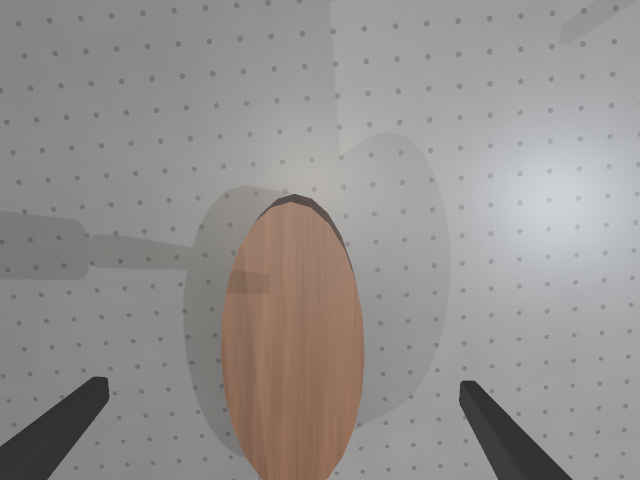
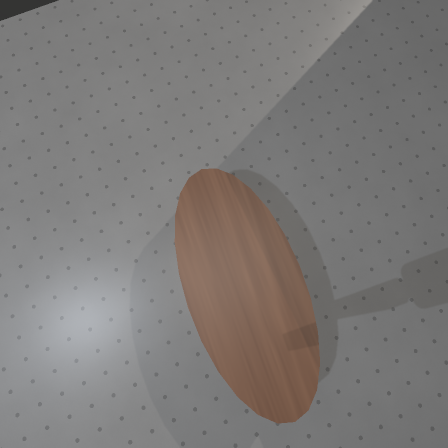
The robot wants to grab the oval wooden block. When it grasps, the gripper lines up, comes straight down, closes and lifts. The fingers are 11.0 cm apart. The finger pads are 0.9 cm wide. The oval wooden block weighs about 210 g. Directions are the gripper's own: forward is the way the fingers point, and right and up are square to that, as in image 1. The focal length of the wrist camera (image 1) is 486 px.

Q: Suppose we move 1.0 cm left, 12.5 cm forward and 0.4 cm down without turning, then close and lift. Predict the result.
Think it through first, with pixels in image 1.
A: Open fingertips: [186, 284] and [379, 287]
Their height above the table: 0.7 cm
Way in: clear.
The fingers overlap it by 3.0 cm from their tips.
Width at the pads: 6.9 cm
Once gripped, the pads press on it about 10° from head-on.
Weight: about 210 g
Center of mass: [294, 343], 3.0 cm horizontally from the middle of where it's gripped
The pads can hold that.
Answer: It's held firmly, and lifts cleanly.

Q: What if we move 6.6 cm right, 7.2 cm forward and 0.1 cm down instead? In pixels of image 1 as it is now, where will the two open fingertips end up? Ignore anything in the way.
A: [319, 313] and [558, 315]

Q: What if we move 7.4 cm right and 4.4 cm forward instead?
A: [339, 335] and [611, 338]

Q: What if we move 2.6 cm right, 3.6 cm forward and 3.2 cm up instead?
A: [213, 262] and [508, 265]

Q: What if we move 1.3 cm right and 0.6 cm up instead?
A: [148, 369] and [501, 373]

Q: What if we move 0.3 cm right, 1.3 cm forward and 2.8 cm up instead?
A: [127, 288] and [462, 292]

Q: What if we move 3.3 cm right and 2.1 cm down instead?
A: [215, 450] and [555, 453]

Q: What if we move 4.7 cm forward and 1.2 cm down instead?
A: [159, 357] and [425, 359]

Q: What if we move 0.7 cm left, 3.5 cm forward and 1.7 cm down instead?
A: [132, 383] and [414, 386]
